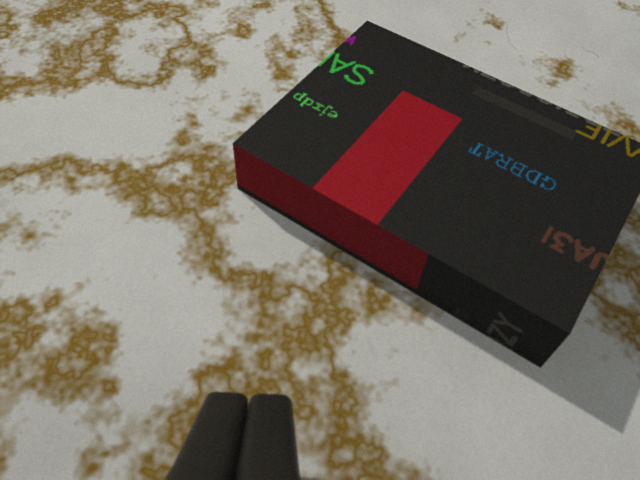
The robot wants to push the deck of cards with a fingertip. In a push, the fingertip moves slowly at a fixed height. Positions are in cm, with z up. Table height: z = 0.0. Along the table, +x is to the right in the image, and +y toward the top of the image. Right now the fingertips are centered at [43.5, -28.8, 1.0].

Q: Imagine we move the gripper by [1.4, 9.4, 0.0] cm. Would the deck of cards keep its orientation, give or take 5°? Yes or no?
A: No

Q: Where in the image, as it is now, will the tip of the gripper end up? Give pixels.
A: [322, 86]

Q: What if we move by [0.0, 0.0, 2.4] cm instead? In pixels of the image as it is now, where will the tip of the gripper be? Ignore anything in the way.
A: [240, 367]

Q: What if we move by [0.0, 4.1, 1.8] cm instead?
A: [257, 189]
